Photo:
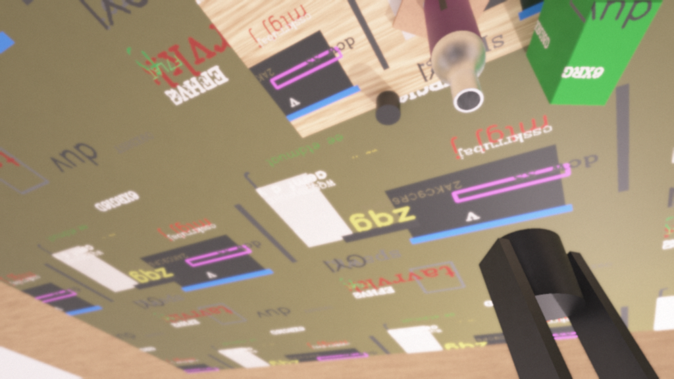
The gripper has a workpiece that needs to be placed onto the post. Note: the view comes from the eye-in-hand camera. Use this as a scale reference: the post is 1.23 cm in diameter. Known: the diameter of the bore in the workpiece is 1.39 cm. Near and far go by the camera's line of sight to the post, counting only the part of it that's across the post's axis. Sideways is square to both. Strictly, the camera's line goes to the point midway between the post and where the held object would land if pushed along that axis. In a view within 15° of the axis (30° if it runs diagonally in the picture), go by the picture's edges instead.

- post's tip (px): (468, 100)
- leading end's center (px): (524, 245)
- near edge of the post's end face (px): (465, 89)
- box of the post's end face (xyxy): [453, 88, 483, 112]
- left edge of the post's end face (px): (454, 105)
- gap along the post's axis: 78 mm
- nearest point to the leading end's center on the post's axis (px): (505, 251)
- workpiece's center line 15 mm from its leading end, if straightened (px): (538, 292)
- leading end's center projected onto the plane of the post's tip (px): (481, 93)

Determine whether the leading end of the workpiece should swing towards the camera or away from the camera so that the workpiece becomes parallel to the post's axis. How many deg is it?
away, 5°

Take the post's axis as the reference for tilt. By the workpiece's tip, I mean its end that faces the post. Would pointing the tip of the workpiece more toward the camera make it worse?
Yes

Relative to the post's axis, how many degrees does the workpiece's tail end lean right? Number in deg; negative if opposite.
1
